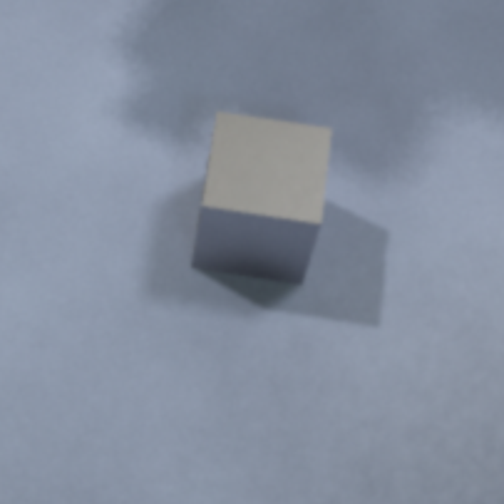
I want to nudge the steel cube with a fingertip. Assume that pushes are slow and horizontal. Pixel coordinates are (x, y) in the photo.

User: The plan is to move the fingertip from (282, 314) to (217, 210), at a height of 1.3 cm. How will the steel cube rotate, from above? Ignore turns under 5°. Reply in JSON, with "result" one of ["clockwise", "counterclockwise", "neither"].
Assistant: {"result": "clockwise"}
